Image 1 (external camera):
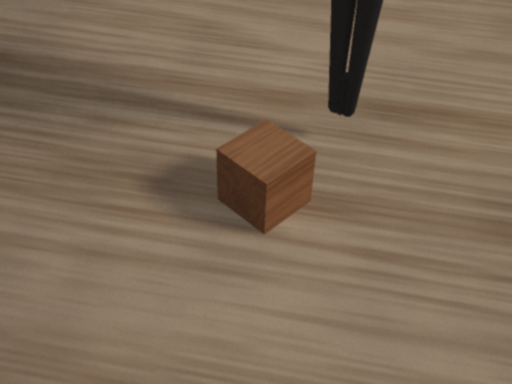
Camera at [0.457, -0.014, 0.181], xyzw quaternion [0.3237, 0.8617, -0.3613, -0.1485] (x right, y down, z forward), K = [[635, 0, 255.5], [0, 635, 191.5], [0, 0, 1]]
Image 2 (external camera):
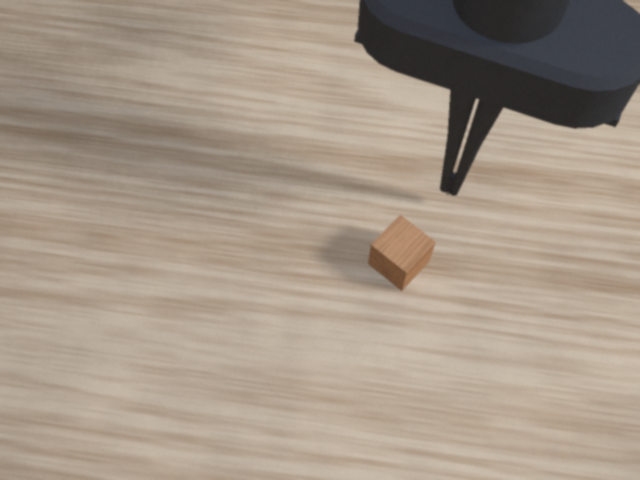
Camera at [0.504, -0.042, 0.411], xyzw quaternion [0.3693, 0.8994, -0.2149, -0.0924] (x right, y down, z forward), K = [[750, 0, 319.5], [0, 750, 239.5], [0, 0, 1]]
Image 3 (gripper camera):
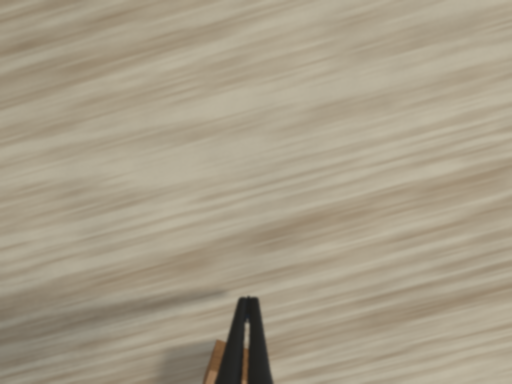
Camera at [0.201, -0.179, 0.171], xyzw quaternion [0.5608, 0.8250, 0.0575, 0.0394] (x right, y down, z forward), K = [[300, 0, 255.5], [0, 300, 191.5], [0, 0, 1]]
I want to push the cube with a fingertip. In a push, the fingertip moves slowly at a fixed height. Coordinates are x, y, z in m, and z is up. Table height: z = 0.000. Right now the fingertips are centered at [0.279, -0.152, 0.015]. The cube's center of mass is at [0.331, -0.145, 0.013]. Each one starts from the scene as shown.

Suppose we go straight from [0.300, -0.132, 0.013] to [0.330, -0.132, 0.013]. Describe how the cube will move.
It slides, and turns clockwise by about 35° (seen from above).

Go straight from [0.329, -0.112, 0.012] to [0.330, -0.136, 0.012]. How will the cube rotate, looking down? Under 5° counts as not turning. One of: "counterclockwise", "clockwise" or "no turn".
no turn

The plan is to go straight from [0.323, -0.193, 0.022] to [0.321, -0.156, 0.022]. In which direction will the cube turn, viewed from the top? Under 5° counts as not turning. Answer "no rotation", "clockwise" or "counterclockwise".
clockwise
